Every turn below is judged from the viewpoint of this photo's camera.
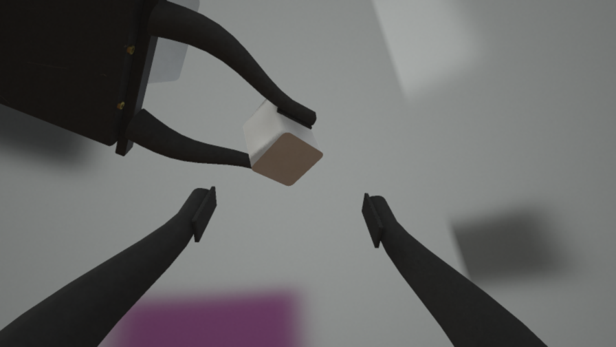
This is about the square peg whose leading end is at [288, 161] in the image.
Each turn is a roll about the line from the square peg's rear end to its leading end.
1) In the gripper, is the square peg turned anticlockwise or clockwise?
Clockwise
